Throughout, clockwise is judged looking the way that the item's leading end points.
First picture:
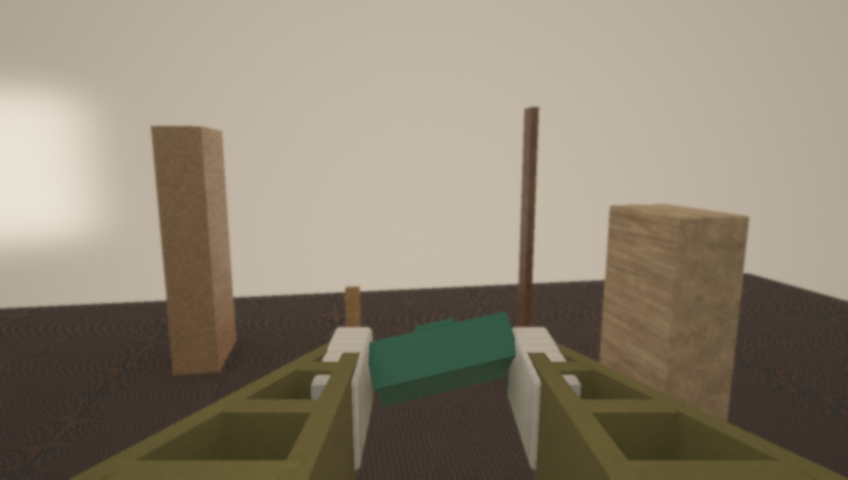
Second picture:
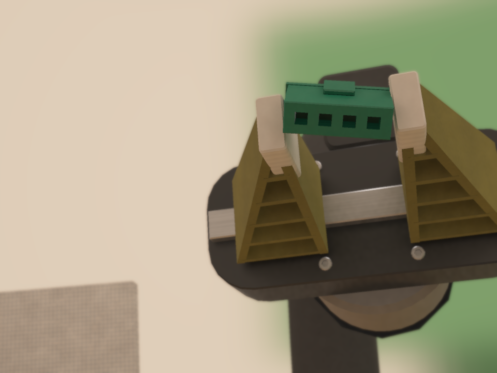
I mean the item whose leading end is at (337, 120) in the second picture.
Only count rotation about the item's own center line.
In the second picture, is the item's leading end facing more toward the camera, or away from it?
Toward
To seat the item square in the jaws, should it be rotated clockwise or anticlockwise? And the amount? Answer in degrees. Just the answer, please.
13.4° clockwise
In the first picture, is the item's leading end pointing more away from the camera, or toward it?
Away
